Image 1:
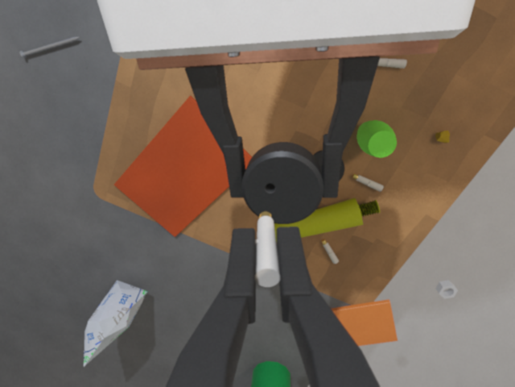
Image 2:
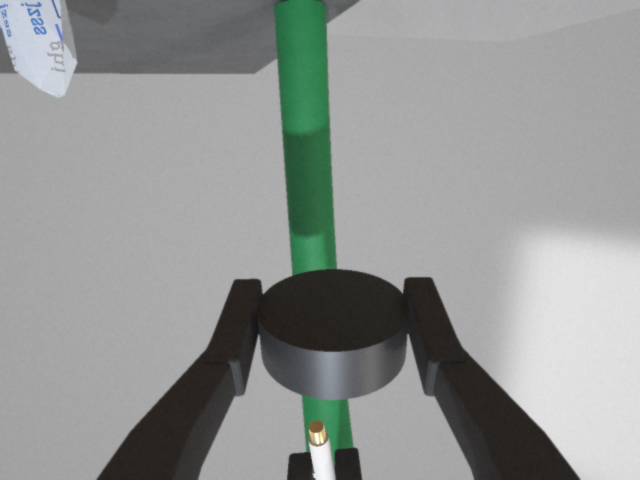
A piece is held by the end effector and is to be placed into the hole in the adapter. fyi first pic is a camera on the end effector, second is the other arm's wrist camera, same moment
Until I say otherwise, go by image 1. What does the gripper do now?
Swing the piece's rear end 6° left, pivoting on its leading end. Move the piece 1 mm away from the camera. Then push it straight in.
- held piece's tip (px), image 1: (265,216)
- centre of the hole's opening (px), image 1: (270,188)
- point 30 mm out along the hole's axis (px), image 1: (264,221)
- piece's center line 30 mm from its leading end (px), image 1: (267,265)
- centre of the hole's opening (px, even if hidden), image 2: (313,354)
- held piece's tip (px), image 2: (316,426)
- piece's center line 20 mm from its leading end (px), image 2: (324,470)
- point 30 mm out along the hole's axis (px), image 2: (316,431)
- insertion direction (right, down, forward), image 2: [-0.02, -0.93, -0.38]
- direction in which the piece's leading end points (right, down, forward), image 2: [-0.13, -0.91, -0.38]
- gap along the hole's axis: 27 mm
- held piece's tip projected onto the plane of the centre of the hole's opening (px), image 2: (313,356)
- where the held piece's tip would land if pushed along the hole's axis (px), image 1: (270,187)
